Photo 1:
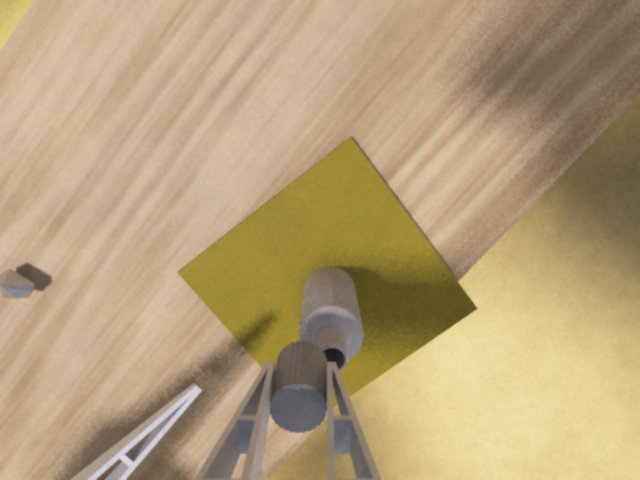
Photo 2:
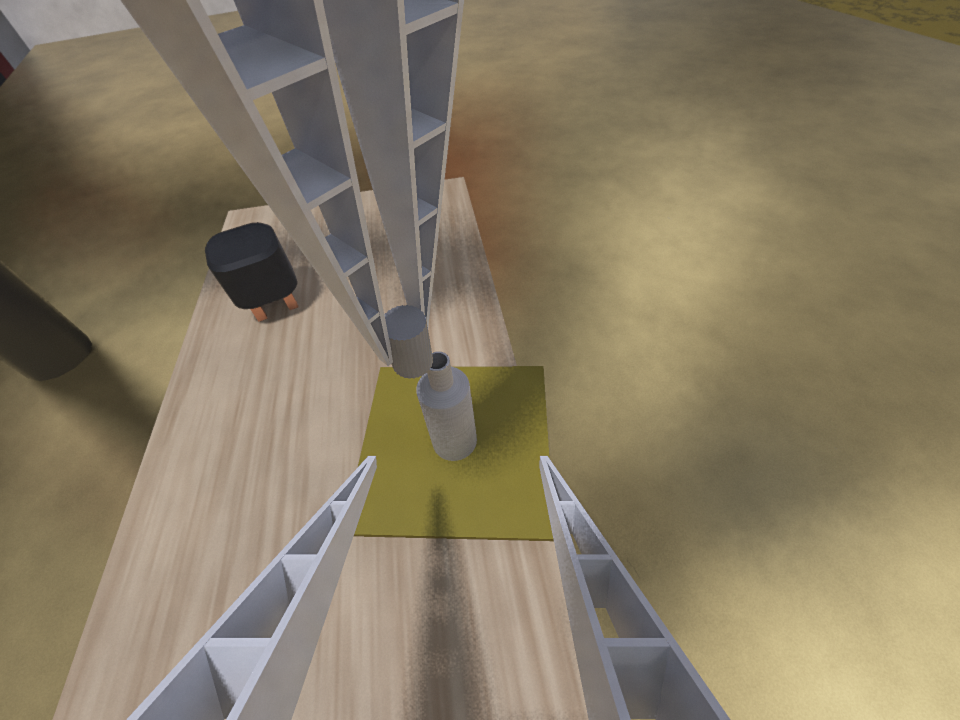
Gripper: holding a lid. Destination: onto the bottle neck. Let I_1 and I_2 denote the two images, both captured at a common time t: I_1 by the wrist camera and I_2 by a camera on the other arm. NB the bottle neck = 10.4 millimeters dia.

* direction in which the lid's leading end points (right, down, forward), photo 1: [0.00, -0.32, 0.95]
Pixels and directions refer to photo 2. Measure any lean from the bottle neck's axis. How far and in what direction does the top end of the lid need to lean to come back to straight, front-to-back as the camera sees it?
4° away from the camera
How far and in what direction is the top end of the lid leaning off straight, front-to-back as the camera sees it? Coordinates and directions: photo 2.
4° toward the camera
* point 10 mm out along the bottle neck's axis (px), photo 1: [332, 374]
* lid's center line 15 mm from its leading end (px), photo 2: [406, 337]
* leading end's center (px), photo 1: [302, 363]
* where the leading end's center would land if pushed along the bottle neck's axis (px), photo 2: [415, 372]
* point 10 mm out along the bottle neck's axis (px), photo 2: [433, 345]
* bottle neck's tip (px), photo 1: [332, 359]
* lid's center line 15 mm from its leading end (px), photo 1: [299, 390]
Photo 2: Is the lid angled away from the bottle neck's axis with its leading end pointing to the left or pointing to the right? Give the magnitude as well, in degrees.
2 degrees left
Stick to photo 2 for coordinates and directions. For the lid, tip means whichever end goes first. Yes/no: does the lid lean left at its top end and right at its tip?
no
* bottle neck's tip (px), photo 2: [437, 360]
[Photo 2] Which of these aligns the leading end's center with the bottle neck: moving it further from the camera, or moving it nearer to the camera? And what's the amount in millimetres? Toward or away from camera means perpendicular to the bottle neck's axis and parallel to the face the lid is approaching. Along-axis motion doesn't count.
3.4 mm further
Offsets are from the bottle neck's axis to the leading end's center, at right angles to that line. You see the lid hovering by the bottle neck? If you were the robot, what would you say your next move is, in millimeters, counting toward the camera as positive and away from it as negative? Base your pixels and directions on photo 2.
-3.4 mm
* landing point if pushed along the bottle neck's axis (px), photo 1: [303, 352]
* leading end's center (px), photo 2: [412, 361]
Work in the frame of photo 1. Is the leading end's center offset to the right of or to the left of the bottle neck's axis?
left
